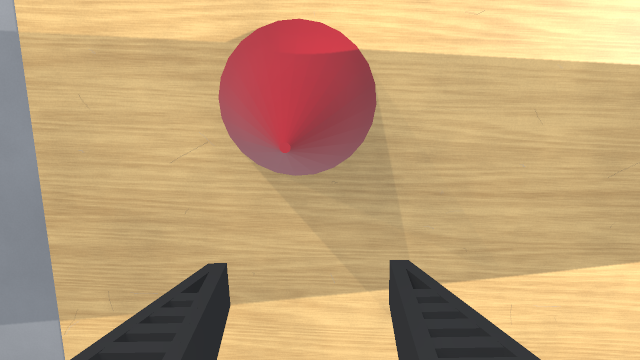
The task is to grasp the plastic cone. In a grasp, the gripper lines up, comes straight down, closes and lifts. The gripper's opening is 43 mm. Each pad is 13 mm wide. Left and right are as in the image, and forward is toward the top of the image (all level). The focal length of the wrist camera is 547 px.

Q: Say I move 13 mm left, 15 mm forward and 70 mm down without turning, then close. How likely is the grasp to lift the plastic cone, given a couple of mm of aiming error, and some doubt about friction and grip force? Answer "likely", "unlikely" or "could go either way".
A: could go either way

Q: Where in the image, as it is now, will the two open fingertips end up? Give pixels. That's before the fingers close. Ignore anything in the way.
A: [224, 155] and [337, 153]

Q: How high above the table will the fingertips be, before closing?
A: 66 mm

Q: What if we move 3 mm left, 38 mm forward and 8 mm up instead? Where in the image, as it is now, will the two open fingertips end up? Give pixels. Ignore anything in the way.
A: [201, 156] and [386, 152]

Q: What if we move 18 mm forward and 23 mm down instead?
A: [238, 190] and [383, 187]
